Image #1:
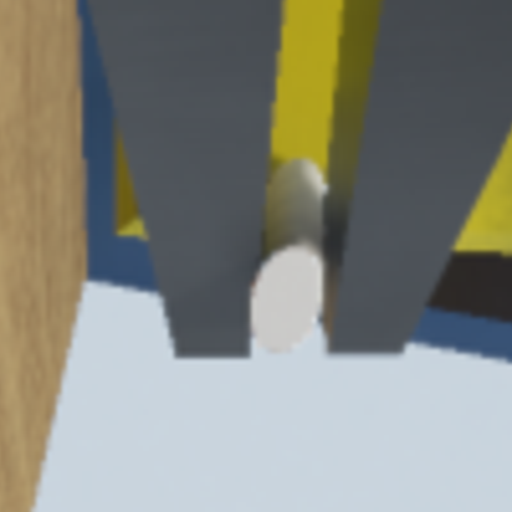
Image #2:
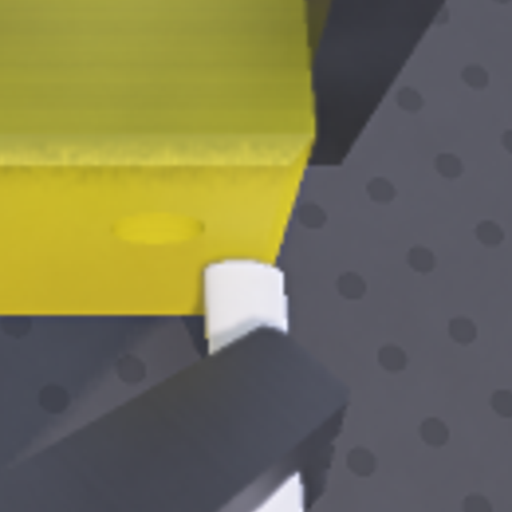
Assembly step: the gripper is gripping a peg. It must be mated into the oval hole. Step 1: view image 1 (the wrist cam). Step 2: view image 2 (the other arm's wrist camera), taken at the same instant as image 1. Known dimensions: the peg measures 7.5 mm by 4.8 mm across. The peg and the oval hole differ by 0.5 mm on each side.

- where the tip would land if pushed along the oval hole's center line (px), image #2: (242, 258)
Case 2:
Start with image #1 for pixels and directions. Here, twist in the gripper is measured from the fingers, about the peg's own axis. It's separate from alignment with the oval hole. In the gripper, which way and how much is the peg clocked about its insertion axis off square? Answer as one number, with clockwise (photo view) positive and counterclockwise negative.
13.8°
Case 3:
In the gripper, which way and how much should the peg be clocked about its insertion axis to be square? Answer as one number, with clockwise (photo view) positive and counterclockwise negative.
-13.8°
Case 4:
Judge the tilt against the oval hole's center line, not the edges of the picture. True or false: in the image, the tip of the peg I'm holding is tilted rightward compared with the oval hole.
False
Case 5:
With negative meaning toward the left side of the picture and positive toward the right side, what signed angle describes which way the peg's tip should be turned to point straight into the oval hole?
+2.9°
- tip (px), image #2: (243, 273)
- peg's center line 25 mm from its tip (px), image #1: (286, 289)
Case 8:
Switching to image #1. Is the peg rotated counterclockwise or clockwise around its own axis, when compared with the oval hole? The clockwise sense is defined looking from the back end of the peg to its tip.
clockwise
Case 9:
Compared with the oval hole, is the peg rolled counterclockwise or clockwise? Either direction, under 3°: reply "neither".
clockwise
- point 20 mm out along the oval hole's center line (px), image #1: (365, 150)
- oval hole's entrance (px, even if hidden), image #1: (376, 96)
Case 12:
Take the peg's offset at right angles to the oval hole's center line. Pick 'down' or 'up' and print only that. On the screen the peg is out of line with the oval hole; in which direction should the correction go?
up
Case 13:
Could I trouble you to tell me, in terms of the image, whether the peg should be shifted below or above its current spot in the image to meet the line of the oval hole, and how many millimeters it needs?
Above, 8.2 mm
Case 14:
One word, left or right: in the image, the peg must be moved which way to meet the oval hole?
right
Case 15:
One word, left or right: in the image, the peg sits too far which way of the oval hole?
left
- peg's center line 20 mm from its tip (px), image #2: (257, 474)
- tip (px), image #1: (292, 205)
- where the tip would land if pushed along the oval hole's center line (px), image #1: (293, 201)
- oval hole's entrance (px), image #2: (157, 228)
